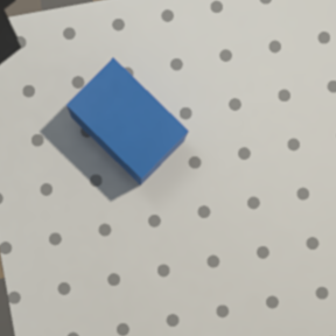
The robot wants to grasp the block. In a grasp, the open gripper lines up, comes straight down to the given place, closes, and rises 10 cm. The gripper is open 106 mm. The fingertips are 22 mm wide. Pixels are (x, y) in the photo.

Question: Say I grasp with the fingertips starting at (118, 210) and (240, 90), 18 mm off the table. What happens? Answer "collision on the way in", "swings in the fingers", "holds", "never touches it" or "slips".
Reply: holds
